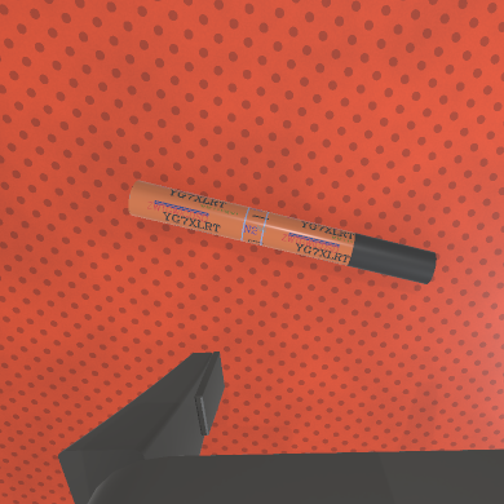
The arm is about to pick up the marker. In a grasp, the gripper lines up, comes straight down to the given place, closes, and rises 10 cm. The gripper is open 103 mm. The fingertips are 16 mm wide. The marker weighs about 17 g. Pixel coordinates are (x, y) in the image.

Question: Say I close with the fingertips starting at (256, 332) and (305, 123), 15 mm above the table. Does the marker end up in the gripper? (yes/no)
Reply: no
